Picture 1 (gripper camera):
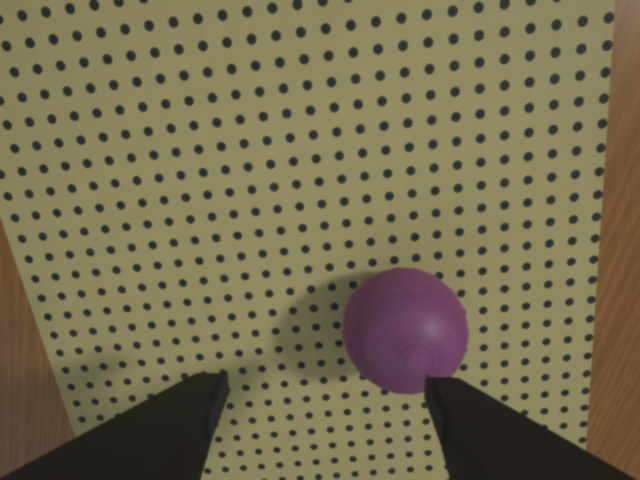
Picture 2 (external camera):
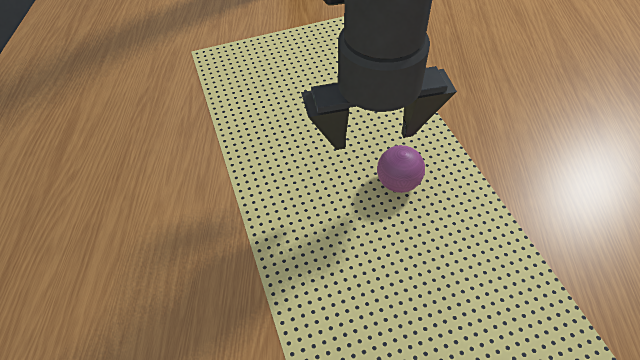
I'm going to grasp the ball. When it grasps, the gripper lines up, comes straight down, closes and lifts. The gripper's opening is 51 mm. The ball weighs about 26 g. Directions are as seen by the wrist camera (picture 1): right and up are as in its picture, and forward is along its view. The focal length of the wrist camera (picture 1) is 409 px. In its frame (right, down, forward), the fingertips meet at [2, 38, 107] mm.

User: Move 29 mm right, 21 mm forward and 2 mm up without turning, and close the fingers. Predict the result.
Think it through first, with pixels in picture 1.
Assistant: Open fingertips: [334, 352] and [498, 355]
Their height above the table: 40 mm
Way in: clear.
The fingers overlap it by 4 mm from their tips.
They meet a corner or a slope.
That's too steep for friction to hold.
Answer: It slips out of the fingers as they lift.

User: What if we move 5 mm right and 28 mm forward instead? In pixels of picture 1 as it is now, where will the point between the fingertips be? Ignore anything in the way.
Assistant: [339, 354]

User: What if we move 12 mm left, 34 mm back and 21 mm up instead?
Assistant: [262, 332]

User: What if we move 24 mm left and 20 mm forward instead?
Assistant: [248, 361]

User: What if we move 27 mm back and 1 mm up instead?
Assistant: [328, 429]
